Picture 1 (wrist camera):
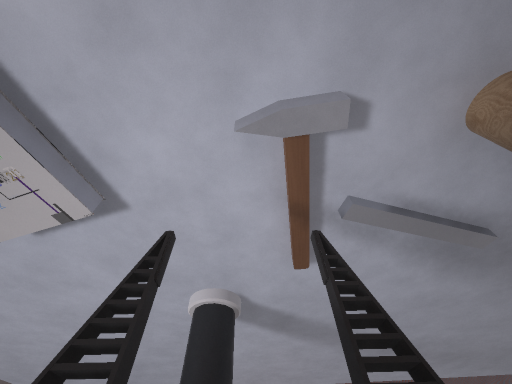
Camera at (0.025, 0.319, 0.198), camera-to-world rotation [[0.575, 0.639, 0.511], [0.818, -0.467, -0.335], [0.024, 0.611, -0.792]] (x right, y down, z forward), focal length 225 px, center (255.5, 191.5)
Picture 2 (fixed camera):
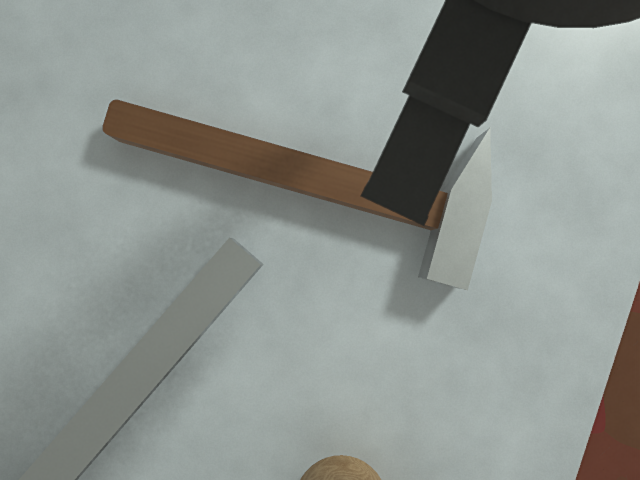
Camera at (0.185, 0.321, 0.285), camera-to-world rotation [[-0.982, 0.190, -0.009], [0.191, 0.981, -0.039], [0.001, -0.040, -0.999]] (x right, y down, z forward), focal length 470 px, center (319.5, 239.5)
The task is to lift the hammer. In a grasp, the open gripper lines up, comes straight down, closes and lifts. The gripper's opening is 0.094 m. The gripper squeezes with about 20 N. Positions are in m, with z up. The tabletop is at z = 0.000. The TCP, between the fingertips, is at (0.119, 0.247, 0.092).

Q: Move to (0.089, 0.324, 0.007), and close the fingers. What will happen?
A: It slips out as the fingers close.

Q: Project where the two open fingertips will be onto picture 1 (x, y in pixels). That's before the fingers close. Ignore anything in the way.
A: (241, 94) and (356, 96)

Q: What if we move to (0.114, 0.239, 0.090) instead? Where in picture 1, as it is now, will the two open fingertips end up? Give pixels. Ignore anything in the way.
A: (163, 232) and (297, 232)

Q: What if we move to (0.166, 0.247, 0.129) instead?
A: (215, 315) and (354, 313)

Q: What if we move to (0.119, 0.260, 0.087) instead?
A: (190, 220) and (326, 220)

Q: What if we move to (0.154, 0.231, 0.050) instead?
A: (203, 227) and (303, 226)
